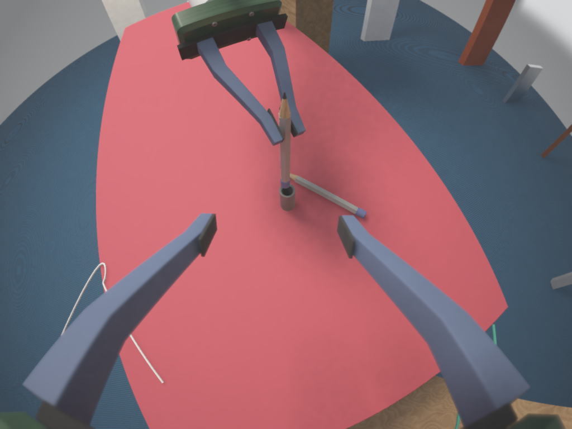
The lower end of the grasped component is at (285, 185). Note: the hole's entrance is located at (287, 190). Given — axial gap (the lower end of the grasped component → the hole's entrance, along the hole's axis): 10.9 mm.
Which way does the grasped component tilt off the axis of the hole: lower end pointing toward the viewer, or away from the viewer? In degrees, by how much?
toward, 2°
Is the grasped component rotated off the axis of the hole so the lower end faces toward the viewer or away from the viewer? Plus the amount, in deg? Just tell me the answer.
toward, 2°
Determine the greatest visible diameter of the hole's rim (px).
11 px
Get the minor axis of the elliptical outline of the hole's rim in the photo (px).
10 px
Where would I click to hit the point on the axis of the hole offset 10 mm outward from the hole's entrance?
(287, 185)
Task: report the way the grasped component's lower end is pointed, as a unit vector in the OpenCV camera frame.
[0.00, 0.42, 0.91]
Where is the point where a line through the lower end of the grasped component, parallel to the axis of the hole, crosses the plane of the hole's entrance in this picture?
(285, 189)
